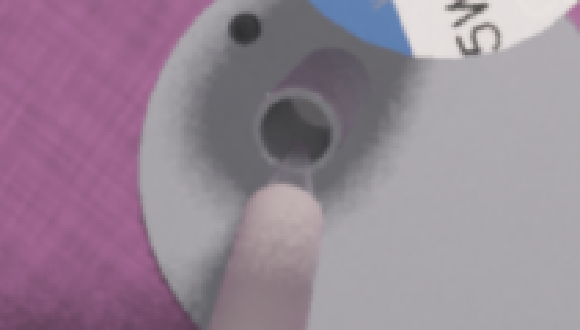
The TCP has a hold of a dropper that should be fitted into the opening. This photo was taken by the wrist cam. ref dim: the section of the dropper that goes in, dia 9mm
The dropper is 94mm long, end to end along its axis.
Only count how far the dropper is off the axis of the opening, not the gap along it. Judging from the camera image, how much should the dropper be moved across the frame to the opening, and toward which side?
2 mm toward the left
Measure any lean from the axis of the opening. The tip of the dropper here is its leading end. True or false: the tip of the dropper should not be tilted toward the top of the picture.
True
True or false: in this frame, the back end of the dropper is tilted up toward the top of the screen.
False
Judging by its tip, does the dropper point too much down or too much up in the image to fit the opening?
up
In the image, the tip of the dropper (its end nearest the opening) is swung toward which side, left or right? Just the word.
left
